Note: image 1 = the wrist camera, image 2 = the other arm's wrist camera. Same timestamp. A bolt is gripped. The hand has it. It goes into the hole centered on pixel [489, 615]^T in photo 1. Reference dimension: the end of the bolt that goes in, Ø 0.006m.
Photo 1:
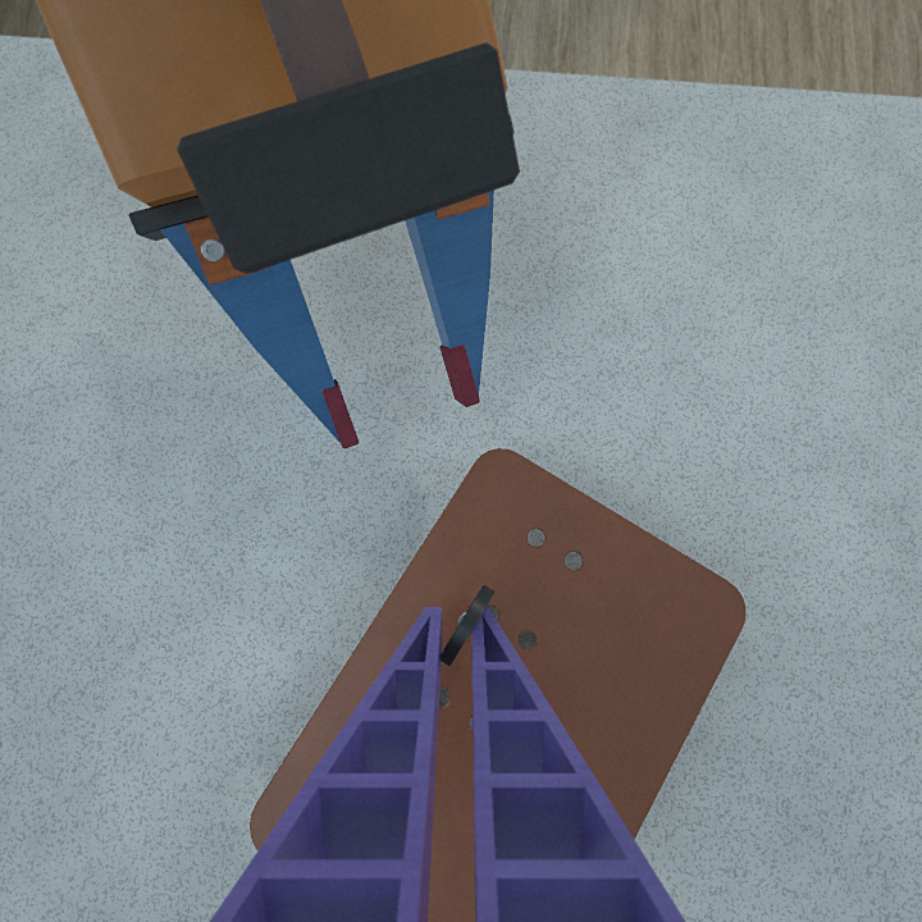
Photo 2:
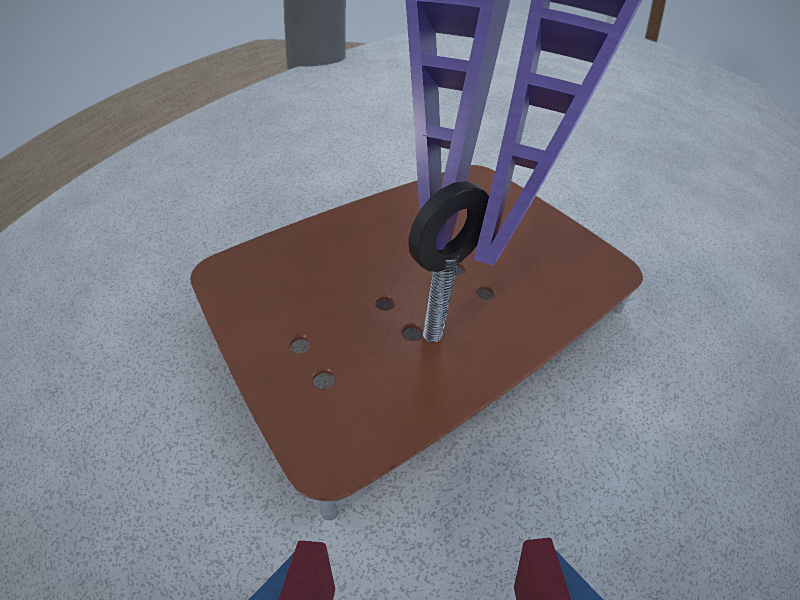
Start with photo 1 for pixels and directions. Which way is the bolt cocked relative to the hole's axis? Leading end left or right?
right
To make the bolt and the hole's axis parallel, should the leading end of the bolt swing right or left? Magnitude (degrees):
2 deg left
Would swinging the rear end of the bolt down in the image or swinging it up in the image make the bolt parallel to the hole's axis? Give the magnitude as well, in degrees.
0 deg
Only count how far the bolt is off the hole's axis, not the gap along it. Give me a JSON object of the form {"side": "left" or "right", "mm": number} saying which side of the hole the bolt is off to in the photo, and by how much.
{"side": "left", "mm": 6.0}
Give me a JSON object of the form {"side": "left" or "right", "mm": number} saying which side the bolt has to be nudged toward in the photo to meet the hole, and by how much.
{"side": "right", "mm": 6.0}
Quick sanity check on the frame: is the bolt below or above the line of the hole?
Below
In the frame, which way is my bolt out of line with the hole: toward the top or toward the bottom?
bottom
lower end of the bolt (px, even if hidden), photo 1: (471, 618)
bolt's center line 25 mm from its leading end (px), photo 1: (469, 622)
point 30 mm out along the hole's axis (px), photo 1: (493, 620)
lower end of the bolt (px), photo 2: (432, 335)
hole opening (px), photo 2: (412, 331)
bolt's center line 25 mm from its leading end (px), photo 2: (443, 274)
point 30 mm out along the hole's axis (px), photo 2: (418, 254)
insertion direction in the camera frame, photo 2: [-0.03, 0.71, 0.71]
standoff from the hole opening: 0.2 mm
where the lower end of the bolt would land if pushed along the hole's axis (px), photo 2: (432, 335)
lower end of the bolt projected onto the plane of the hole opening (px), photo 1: (471, 618)
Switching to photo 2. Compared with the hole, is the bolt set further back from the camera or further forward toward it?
Further forward
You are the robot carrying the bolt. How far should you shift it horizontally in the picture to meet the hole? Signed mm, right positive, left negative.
-6.0 mm
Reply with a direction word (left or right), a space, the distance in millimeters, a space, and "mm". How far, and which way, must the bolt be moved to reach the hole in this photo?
left 6.0 mm
